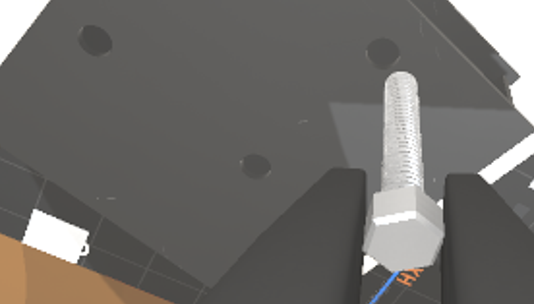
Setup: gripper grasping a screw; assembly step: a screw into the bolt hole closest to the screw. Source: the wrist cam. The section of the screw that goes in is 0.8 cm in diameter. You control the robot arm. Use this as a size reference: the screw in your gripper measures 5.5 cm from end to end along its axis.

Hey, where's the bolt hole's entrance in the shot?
(382, 54)

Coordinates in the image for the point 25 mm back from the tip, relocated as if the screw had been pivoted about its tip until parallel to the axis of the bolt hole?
(397, 141)

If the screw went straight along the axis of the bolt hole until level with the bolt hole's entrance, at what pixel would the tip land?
(403, 54)

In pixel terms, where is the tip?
(401, 85)

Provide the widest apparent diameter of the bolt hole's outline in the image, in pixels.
34

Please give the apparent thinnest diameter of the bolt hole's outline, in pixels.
31

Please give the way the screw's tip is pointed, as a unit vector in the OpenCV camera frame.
[-0.01, -0.54, 0.84]

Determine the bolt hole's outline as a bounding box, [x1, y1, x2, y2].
[365, 38, 399, 69]

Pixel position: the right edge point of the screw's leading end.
(417, 86)

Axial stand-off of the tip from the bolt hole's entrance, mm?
18.0 mm

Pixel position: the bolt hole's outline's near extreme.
(384, 38)

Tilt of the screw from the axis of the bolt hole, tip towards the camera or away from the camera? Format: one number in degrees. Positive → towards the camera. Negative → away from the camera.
+2

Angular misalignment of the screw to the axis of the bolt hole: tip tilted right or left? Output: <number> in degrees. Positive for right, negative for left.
-2

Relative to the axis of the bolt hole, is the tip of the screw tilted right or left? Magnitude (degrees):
2° left

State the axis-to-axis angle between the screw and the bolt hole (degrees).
3
